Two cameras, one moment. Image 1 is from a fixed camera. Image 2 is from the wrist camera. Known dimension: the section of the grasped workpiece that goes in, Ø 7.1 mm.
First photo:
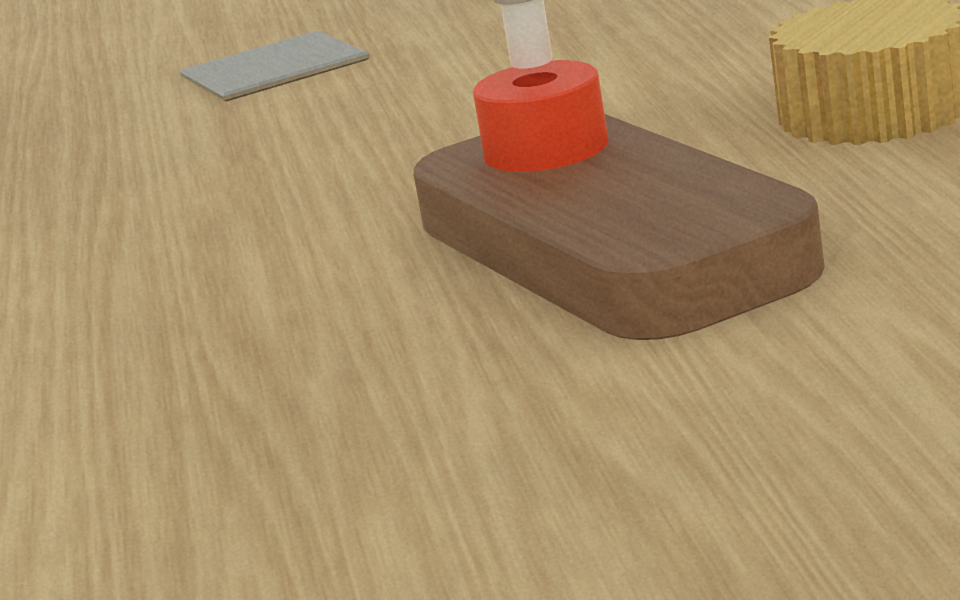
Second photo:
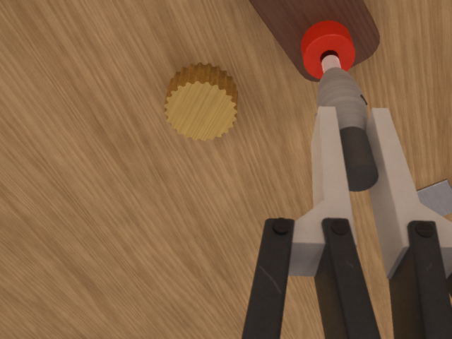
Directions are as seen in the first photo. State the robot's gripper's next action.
It's lined up and straight, so guide it straight in.
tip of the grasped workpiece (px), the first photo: [531, 62]
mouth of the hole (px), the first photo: [534, 79]
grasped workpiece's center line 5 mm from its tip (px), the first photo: [527, 33]
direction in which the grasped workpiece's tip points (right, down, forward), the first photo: [0.17, 0.91, 0.37]
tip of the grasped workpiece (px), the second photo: [330, 62]
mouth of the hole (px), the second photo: [329, 58]
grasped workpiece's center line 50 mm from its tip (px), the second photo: [349, 139]
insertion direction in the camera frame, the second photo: [0.03, -0.68, 0.73]
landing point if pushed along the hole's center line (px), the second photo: [329, 58]
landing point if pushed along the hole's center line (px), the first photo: [534, 79]
